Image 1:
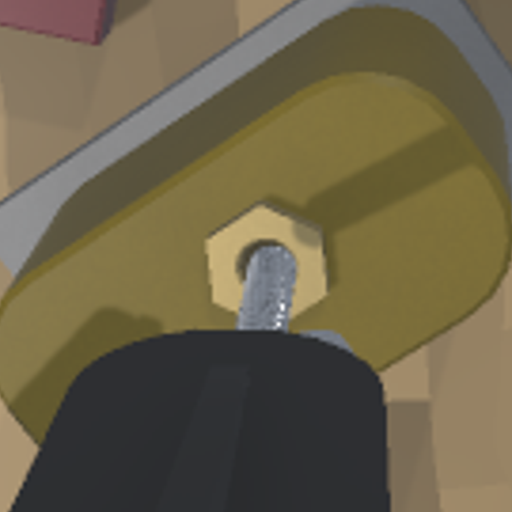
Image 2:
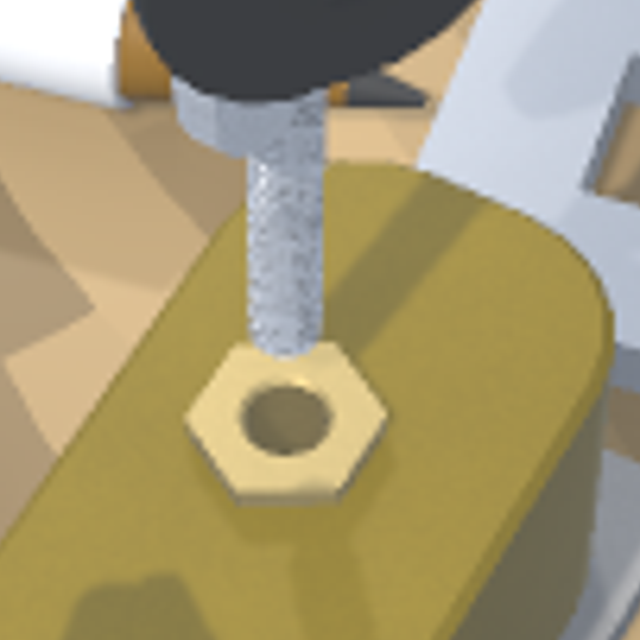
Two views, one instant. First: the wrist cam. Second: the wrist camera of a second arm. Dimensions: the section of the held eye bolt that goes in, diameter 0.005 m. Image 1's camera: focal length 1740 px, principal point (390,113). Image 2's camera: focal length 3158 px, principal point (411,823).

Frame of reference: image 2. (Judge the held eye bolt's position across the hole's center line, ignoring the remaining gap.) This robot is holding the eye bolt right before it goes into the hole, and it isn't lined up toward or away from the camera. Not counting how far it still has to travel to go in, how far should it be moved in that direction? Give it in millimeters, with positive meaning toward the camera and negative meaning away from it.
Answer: +2.9 mm
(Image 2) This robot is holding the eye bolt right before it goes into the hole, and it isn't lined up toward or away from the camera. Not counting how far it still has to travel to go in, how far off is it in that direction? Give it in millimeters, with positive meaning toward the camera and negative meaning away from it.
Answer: -2.9 mm
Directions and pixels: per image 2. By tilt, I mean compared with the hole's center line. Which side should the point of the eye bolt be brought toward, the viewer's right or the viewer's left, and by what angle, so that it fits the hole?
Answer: The viewer's right, 2°
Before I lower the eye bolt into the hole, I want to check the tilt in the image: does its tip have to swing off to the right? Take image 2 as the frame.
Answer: Yes
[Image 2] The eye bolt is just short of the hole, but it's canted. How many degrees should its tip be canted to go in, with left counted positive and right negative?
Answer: -2°
